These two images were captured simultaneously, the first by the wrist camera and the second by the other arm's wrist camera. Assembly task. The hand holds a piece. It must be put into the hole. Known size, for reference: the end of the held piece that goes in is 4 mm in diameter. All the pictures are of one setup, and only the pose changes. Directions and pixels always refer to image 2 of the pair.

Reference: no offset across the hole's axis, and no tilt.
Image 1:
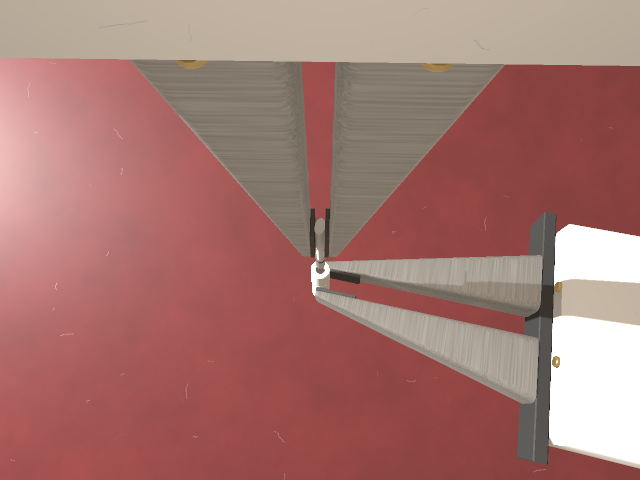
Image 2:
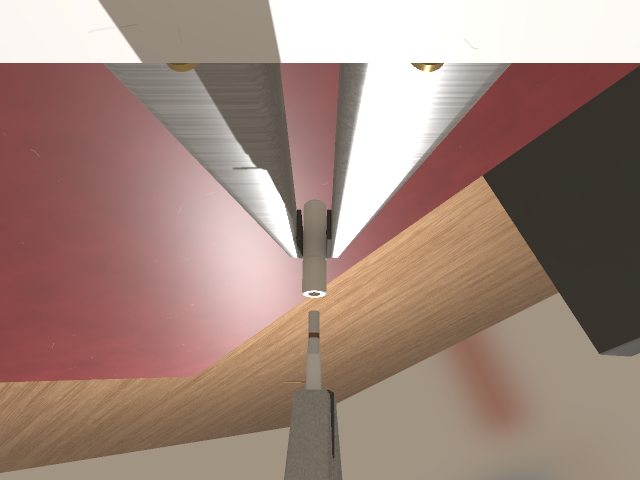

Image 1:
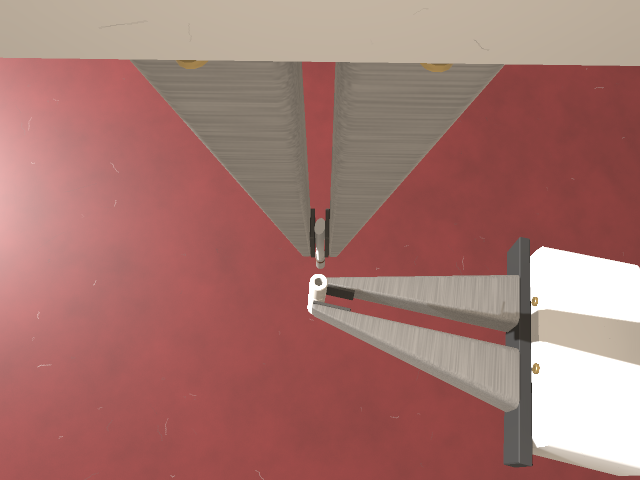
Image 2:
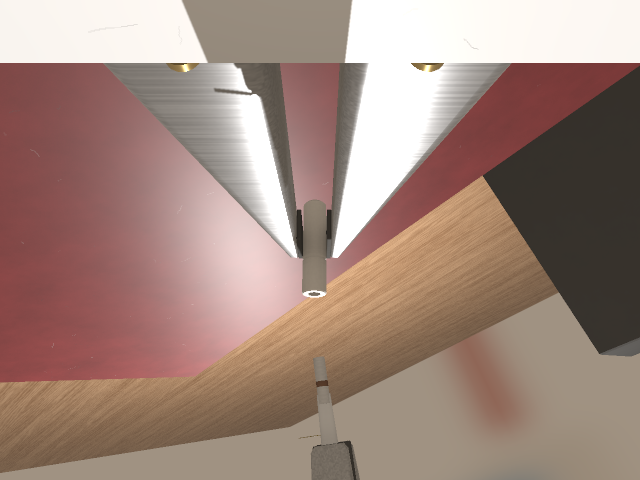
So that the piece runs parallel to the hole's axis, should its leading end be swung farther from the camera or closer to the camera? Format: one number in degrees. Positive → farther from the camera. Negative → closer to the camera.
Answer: 2
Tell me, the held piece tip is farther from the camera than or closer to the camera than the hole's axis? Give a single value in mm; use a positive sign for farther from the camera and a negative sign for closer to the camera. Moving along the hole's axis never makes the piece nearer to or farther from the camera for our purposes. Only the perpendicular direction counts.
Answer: 0.1
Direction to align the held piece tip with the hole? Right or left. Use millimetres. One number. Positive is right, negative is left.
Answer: -1.7
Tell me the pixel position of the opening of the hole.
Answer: [314, 294]
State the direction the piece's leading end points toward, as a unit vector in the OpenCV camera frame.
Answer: [-0.13, -0.91, 0.39]

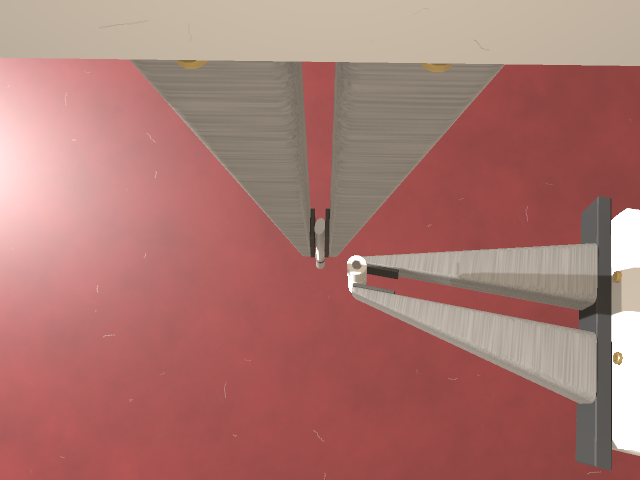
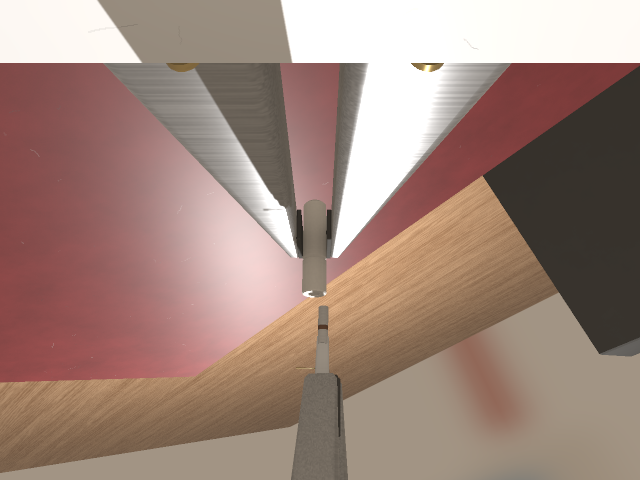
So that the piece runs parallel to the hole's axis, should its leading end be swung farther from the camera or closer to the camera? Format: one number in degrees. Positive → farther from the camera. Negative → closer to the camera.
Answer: -4
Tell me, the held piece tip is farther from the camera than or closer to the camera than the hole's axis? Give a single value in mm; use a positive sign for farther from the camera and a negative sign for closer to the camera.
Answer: 16.0
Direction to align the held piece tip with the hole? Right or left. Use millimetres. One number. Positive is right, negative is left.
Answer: -3.6
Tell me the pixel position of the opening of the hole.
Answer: [314, 294]
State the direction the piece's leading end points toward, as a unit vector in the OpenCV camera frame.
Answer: [0.03, -0.87, 0.49]

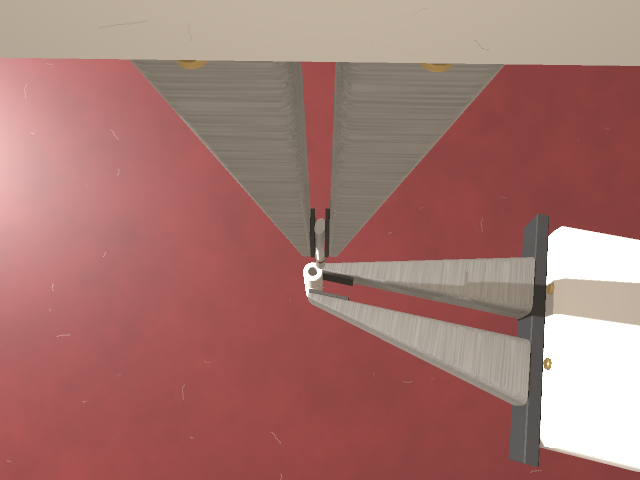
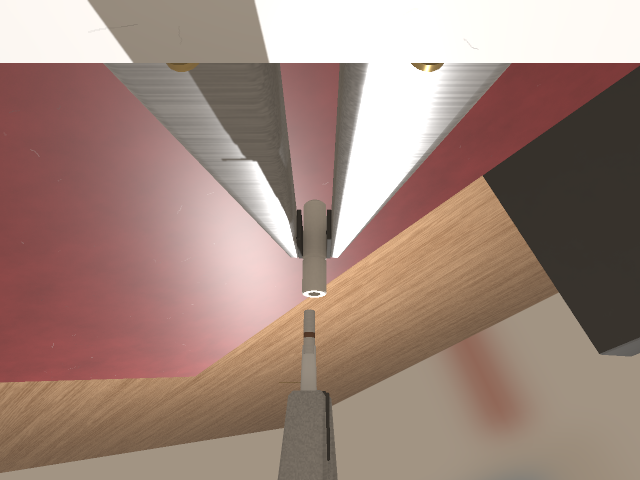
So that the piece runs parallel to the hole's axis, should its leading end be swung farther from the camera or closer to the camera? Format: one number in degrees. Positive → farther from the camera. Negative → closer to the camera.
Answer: 0
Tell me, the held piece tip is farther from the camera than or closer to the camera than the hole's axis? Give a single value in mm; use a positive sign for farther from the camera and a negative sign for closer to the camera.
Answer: -3.2
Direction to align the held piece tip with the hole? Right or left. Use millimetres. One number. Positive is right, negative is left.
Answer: 1.7
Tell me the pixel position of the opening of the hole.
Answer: [314, 294]
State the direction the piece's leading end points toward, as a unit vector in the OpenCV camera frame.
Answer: [0.00, -0.91, 0.42]
